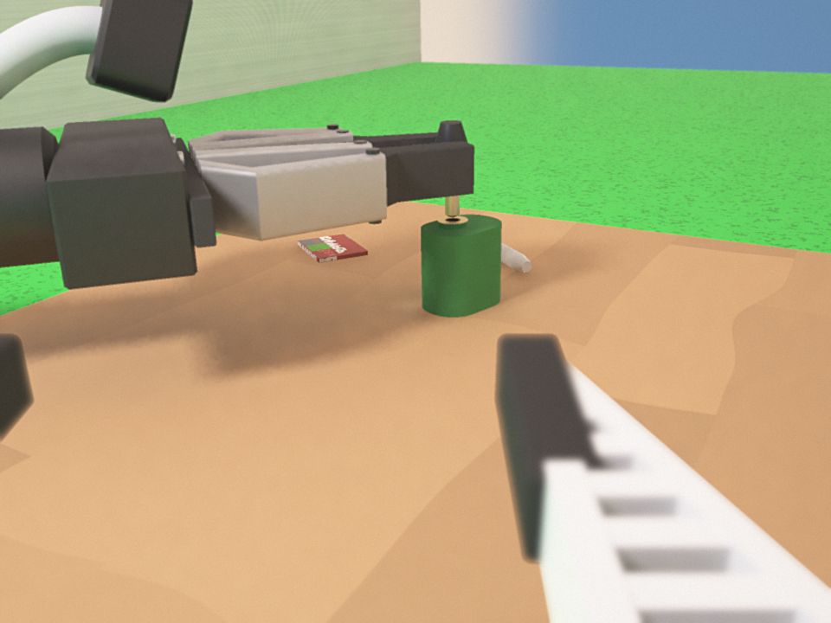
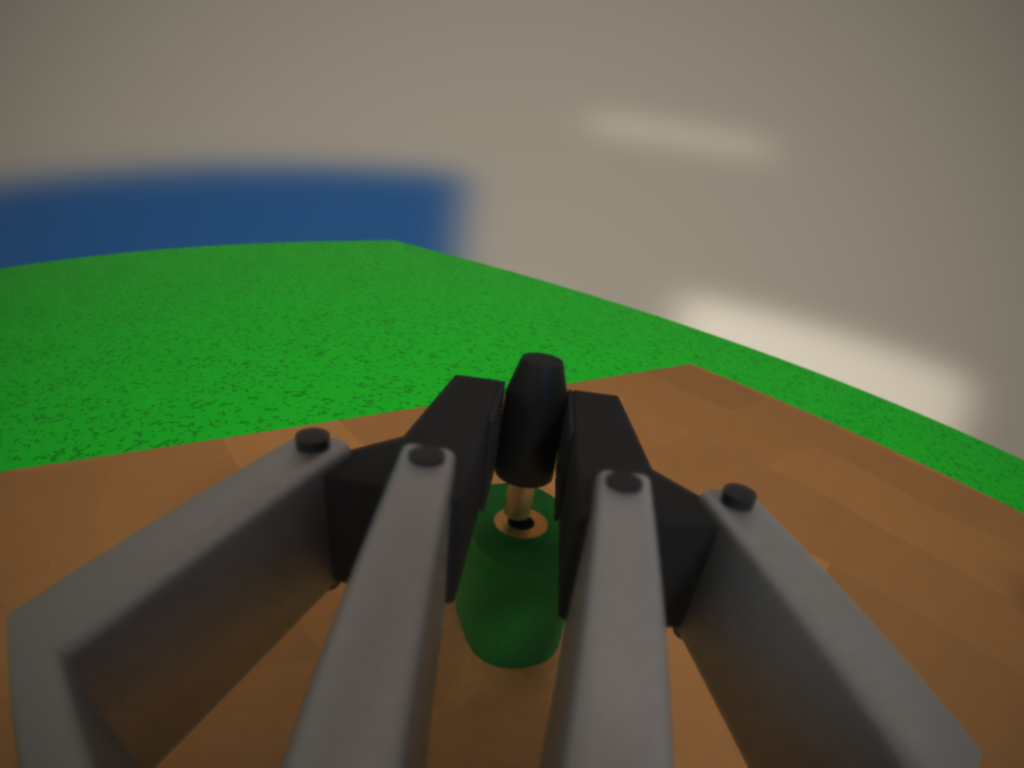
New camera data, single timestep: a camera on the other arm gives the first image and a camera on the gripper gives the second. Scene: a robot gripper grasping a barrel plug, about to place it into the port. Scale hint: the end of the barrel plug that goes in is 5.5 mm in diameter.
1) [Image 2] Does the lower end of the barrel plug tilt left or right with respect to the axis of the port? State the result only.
left
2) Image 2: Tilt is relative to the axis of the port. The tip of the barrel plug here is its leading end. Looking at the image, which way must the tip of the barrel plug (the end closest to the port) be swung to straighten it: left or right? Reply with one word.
right
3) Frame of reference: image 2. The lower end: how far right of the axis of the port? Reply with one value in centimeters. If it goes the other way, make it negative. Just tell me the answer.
-0.11
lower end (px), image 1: (452, 215)
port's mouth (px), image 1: (452, 219)
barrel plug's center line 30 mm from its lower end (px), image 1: (451, 136)
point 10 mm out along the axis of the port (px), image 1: (452, 193)
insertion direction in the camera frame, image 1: [0.02, 0.93, 0.37]
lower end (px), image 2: (516, 515)
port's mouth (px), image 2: (520, 522)
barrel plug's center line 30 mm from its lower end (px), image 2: (538, 384)
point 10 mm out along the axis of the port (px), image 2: (526, 482)
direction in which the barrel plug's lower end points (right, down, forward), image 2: [-0.13, 0.92, 0.36]
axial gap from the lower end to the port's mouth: 0.13 cm
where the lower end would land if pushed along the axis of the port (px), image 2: (515, 520)
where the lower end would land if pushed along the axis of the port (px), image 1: (452, 219)
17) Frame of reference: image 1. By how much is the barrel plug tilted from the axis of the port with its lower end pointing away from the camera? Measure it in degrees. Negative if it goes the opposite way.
2
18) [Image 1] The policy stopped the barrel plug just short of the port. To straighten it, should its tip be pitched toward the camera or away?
Its tip should be pitched toward the camera.
